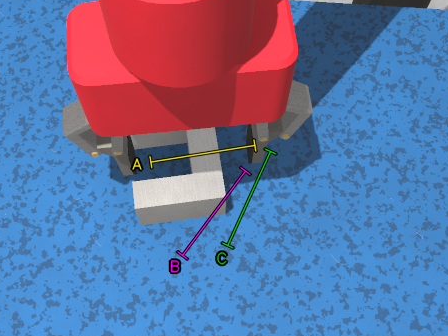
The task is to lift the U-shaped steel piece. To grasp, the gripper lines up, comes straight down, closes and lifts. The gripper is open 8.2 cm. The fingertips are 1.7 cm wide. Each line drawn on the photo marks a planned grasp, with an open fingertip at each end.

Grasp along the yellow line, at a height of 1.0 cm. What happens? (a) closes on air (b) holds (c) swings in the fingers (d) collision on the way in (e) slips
b
